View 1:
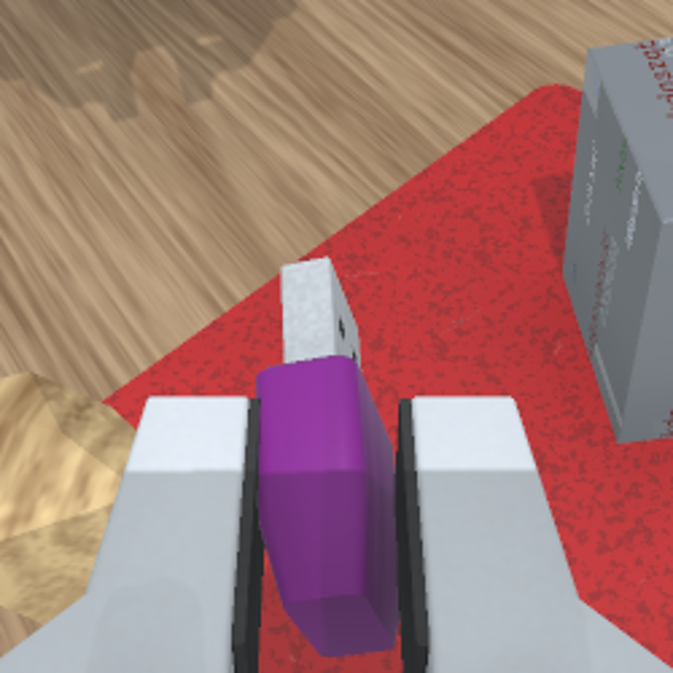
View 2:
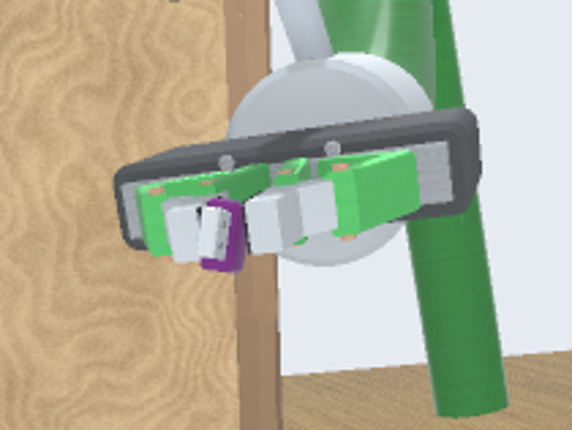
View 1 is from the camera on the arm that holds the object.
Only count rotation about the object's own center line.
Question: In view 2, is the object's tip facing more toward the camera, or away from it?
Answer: Toward
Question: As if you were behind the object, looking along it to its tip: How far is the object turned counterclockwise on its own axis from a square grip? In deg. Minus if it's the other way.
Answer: 13.7
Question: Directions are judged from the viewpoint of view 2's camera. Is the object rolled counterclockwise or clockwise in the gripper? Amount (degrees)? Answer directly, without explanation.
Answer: 13.7 degrees clockwise
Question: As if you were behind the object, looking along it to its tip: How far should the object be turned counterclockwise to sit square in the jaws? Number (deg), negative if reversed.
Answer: -13.7
